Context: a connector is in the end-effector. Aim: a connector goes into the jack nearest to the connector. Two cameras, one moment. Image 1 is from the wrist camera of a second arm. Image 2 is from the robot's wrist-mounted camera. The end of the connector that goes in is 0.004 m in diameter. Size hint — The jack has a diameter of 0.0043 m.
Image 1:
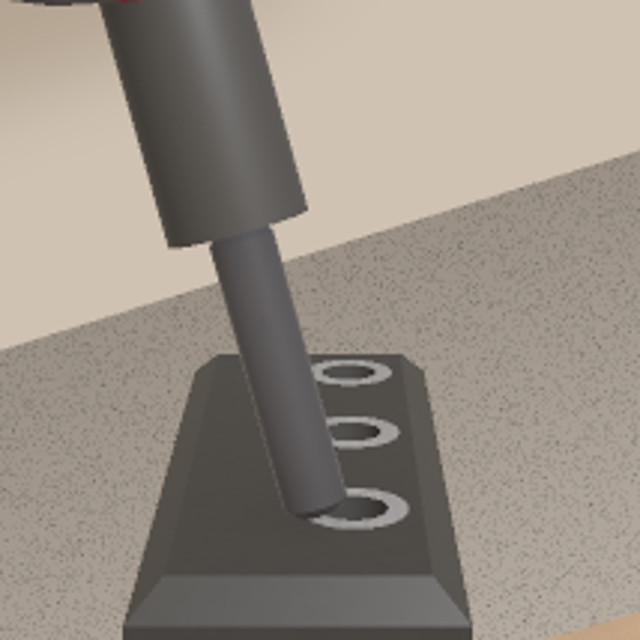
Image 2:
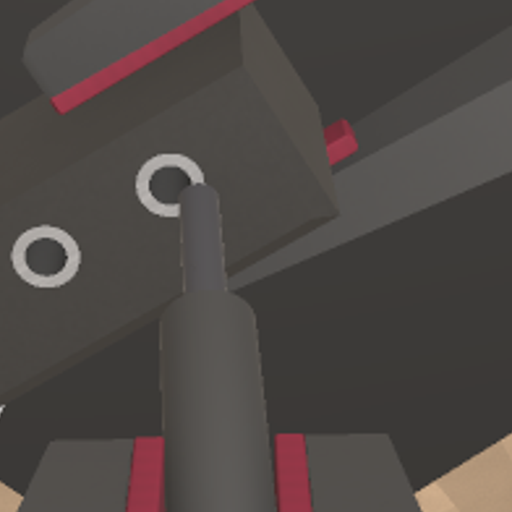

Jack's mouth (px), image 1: (353, 508)
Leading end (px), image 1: (318, 511)
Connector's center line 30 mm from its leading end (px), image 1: (184, 34)
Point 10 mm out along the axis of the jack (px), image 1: (353, 353)
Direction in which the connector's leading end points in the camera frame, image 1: [0.26, 0.96, 0.10]
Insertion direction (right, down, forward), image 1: [0.00, 0.98, 0.20]
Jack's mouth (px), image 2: (170, 185)
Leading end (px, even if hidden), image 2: (198, 194)
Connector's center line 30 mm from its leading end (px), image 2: (215, 430)
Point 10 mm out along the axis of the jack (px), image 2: (167, 228)
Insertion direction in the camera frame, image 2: [-0.03, -0.28, 0.96]
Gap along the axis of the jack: 1 mm
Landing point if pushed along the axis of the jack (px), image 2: (198, 192)
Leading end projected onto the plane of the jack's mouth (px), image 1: (318, 519)
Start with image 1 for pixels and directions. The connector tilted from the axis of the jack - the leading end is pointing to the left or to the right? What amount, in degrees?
Right, 15°
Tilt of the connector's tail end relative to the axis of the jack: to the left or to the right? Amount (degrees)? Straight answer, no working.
Left, 15°
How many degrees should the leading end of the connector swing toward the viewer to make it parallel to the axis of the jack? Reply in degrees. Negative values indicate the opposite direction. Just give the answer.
-6
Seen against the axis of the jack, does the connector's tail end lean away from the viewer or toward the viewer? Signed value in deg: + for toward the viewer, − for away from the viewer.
-6
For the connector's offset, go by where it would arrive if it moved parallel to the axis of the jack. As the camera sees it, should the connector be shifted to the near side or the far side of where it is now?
the far side
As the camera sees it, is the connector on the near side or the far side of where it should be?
the near side
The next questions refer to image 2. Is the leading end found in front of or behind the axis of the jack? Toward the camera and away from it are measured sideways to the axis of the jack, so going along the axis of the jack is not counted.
Behind
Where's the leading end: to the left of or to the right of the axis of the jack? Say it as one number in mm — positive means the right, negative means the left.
+3
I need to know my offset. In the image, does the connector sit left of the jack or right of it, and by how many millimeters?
Right of it, 3 mm
